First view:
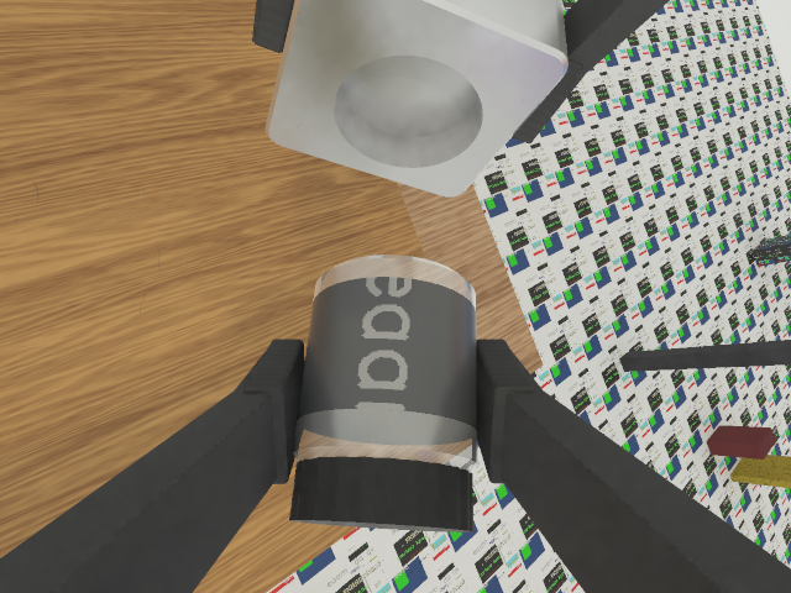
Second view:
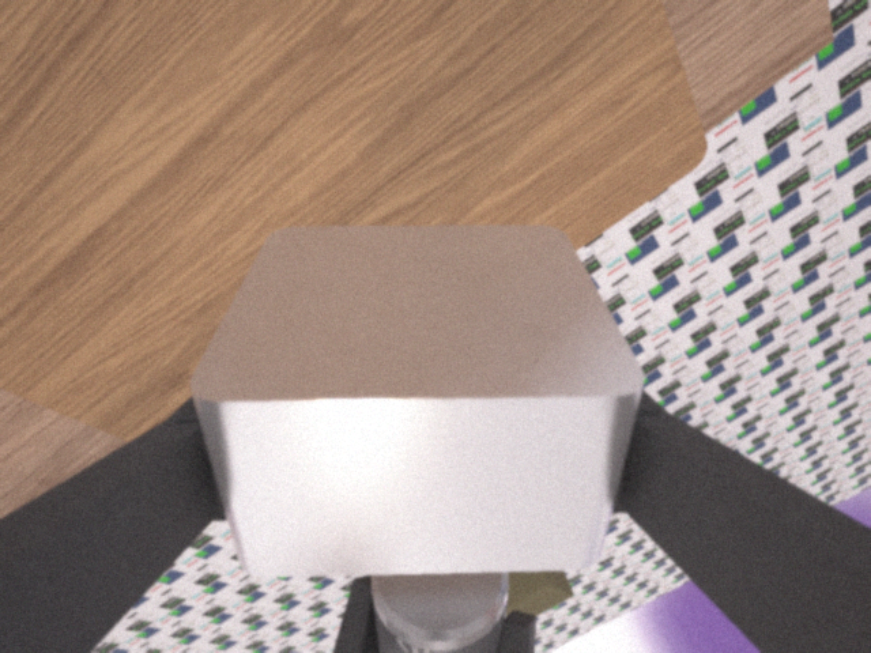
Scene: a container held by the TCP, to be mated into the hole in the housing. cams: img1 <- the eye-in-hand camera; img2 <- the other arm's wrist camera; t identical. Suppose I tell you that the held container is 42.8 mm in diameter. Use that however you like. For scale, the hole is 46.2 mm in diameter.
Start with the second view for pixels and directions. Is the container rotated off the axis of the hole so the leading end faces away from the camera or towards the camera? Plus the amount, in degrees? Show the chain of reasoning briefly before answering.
Leading end at (439, 569)
30 mm back along its center line: (441, 624)
If it were straight, that would be at (438, 625)
The difference has a component of 1.0 px away from the camera
At about 2.85 px/mm, that's 1.0 / 2.85 = 0.4 mm
Its back end leans asin(0.4 / 30) = 1° that way, so its leading end points towards the camera
Answer: Towards, 1°
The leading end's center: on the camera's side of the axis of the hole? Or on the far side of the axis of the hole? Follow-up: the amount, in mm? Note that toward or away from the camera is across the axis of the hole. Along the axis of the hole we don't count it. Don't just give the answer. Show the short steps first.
The second view: leading end at (439, 569), hole at (434, 440)
The first view: leading end at (395, 290), hole at (407, 118)
Let g be the gap along the axis, d the offset away from the second view's camera, and s the offset to the right in the second view
s ≈ 1.9 mm
In the second view it looks 39.6 mm out along the axis: 0.73 g - 0.68 d + 0.01 s = 39.6
In the first view it looks 44.0 mm out along the axis: 0.71 g + 0.67 d + 0.2 s = 44.0
Solving: g = 57.8 mm, d = 3.8 mm
Answer: Far side, 3.8 mm
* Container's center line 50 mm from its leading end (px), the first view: (383, 486)
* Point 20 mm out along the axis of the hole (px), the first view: (403, 169)
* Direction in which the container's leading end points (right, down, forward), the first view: [0.06, -0.90, 0.42]
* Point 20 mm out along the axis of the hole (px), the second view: (433, 494)
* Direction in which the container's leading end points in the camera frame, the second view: [-0.02, -0.84, -0.54]
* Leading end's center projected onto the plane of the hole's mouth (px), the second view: (441, 429)
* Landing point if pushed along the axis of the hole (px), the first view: (409, 128)
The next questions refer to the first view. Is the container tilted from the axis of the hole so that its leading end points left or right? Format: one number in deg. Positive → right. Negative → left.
-1
